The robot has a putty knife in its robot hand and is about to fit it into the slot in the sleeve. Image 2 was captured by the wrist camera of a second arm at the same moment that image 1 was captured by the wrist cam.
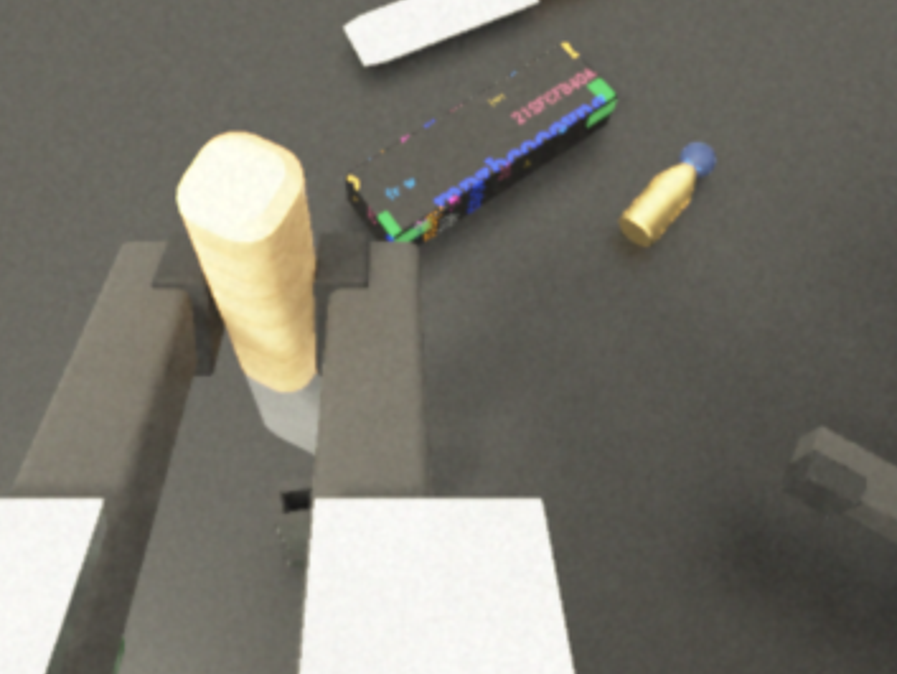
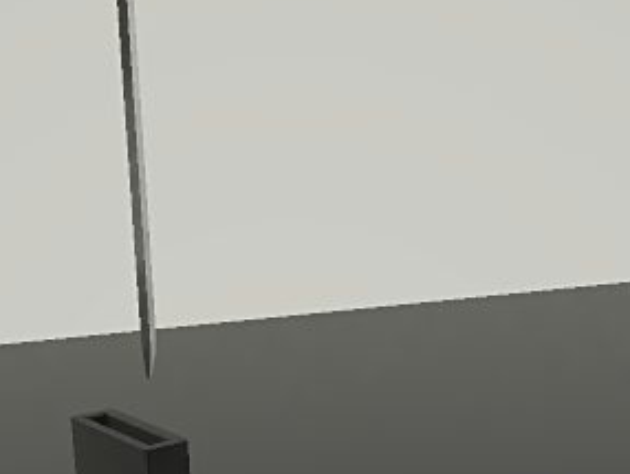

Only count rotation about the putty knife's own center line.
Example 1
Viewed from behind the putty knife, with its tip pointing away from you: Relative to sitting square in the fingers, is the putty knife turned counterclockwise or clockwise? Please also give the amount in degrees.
Clockwise, 26.3°

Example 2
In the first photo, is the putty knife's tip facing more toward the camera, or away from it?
Away

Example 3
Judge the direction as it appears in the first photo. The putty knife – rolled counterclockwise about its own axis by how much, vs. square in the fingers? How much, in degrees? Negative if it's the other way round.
-26.3

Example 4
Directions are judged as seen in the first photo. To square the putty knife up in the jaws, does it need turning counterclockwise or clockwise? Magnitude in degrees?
Counterclockwise, 26.3°
